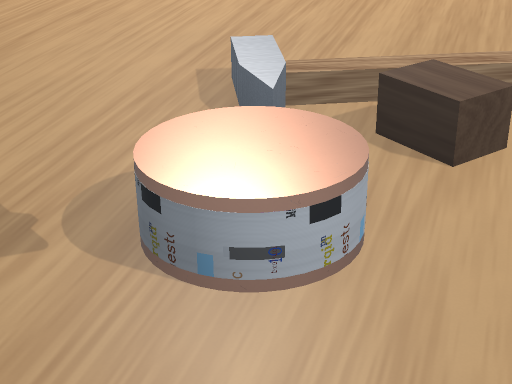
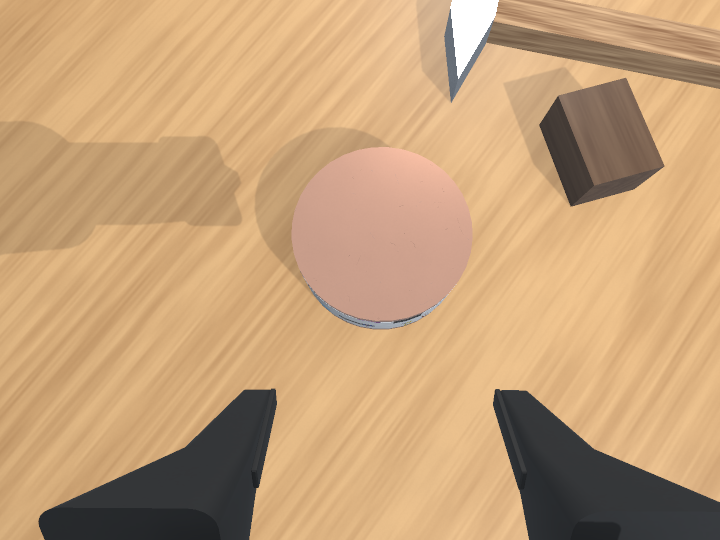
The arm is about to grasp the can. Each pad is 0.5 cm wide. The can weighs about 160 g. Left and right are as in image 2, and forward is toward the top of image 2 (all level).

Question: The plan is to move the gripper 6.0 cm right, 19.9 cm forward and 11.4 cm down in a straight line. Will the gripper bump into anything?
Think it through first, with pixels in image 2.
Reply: Path of the gripper's tip: [384, 396] to [488, 4]
Height above the table: 14.5 cm to 3.1 cm
Nothing is in the way.
Answer: No.
